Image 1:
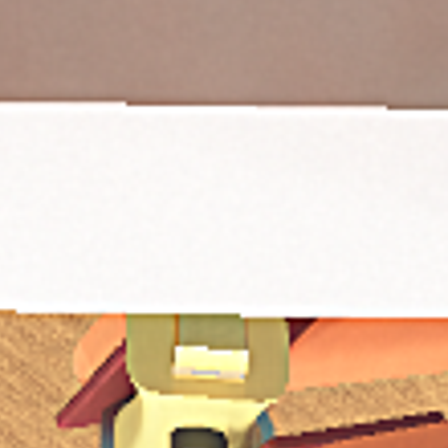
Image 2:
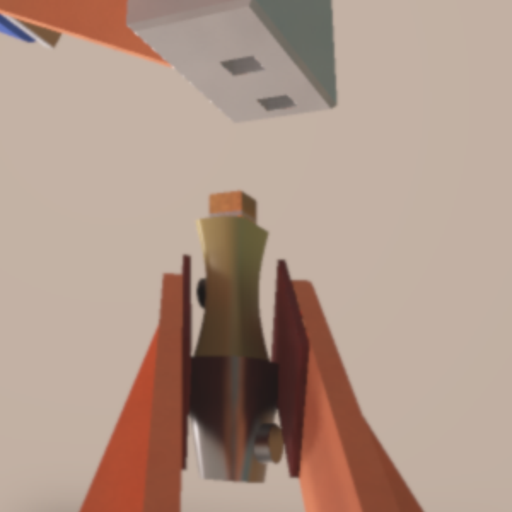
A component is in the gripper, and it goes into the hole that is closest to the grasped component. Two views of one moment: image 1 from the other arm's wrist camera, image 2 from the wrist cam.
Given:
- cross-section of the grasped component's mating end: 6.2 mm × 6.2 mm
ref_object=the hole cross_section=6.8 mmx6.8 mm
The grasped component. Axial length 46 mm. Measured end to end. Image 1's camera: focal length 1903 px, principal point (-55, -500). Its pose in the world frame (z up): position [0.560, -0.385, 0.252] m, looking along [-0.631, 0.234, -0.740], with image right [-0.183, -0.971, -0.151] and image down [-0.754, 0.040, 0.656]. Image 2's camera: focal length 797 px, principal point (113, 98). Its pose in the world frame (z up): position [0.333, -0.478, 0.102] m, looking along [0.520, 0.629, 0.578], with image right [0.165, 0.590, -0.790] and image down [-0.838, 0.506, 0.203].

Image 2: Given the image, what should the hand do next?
Roll the component 4° clockwise, as seen from its rear end. Shift the component 1.8 mm to the right and 4.2 mm away from the viewer. Then push it straight in.
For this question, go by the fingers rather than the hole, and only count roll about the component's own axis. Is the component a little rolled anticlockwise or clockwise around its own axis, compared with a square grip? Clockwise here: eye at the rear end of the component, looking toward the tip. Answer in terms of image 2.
anticlockwise
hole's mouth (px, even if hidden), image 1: (183, 144)
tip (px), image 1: (212, 316)
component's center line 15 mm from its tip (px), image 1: (198, 392)
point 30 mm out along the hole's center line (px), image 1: (159, 324)
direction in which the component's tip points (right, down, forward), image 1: [-0.01, -0.75, -0.66]
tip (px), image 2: (233, 196)
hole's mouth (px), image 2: (242, 66)
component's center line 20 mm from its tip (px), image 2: (232, 310)
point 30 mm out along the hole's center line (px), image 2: (242, 213)
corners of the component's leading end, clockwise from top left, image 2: (209, 193), (241, 189), (256, 199), (225, 203)
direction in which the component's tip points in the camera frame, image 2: [0.06, -0.91, 0.40]
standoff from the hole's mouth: 28.1 mm
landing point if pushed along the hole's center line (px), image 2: (233, 56)
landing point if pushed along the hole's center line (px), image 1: (241, 146)
